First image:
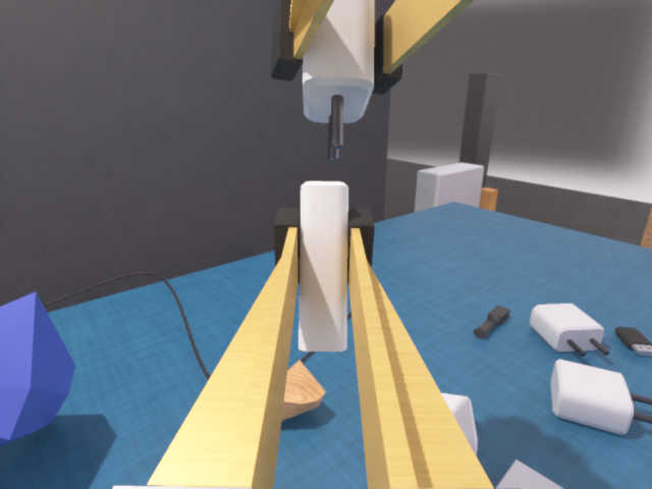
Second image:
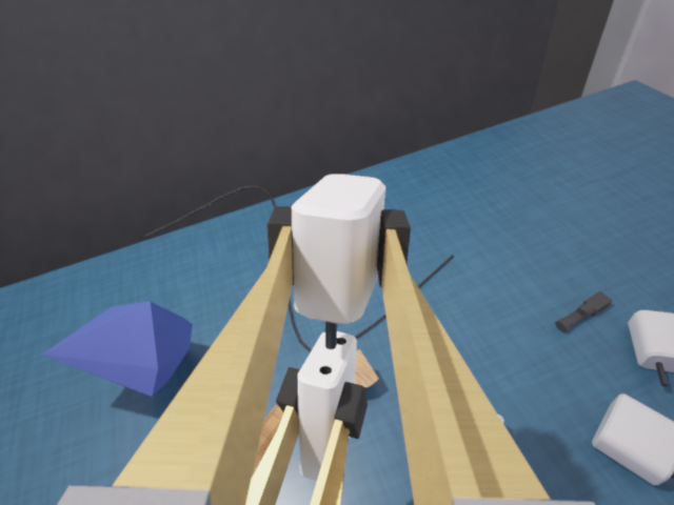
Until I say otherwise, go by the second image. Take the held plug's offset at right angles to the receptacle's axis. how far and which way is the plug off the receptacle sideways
1.5 mm right
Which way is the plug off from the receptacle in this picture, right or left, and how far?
Right, 1.5 mm
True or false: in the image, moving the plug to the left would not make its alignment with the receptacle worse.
True
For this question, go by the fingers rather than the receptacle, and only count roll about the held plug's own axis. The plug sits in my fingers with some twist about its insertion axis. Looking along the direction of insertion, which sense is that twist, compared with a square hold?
Clockwise
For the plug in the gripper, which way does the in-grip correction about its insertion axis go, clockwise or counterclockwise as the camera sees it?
counterclockwise
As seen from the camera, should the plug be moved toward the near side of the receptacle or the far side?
far
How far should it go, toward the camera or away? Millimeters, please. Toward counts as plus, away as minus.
-1.8 mm
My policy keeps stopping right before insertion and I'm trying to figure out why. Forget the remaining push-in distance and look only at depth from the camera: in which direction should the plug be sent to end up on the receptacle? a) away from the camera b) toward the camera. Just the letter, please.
a
